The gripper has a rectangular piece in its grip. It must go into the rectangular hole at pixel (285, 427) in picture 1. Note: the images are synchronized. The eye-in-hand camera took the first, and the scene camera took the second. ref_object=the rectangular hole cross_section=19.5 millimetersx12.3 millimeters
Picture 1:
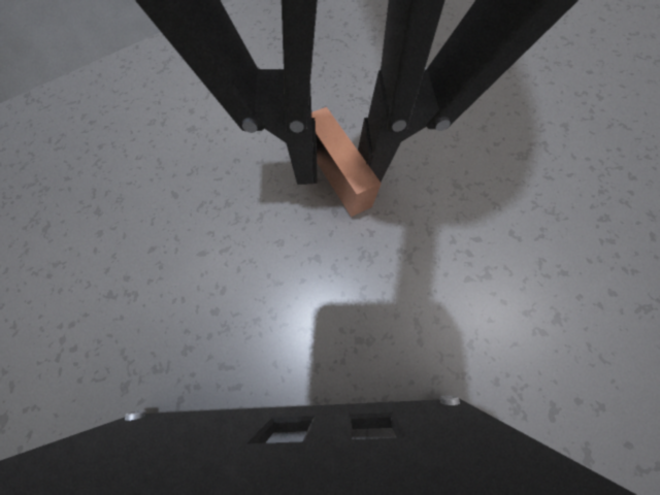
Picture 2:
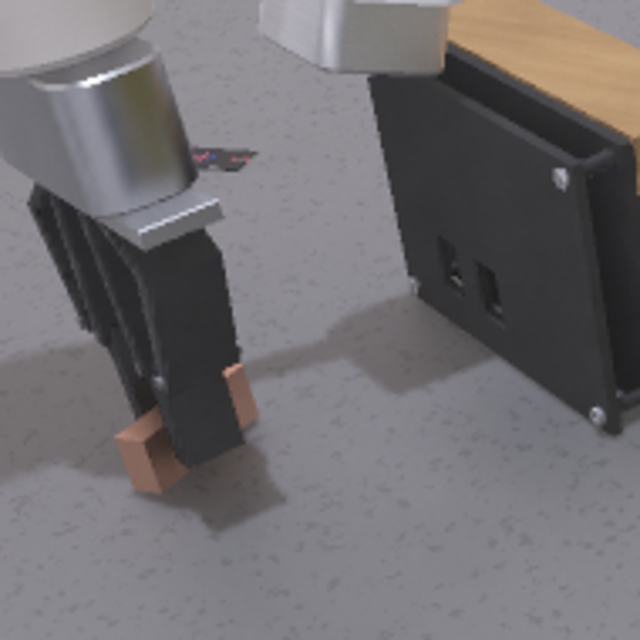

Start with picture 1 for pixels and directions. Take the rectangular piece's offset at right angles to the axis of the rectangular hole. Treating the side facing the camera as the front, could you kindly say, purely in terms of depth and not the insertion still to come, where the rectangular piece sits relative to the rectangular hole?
Behind it
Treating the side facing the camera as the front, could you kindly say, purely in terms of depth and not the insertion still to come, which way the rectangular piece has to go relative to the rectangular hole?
Toward the front
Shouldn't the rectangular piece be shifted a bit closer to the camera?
Yes
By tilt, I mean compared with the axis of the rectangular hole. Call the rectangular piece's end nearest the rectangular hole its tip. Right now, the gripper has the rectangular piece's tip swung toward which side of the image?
Right
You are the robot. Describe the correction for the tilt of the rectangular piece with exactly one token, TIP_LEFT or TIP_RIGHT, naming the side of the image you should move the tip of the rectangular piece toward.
TIP_LEFT
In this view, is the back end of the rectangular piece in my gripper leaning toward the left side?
Yes
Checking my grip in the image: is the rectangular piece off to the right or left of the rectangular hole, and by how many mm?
Right, 32.2 mm
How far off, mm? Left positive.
-32.2 mm
